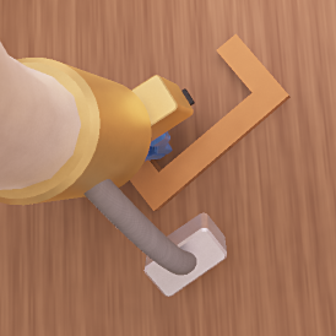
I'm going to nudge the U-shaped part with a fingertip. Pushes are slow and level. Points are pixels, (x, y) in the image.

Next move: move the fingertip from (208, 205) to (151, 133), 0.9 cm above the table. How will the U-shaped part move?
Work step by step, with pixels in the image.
In the image, it goes mostly up.
The center of mass is at (205, 129).
The push's line passes left of the center of mass.
Pushing up, left of the center of mass, turns it clockwise.
Answer: It slides, and turns clockwise by about 35° (seen from above).
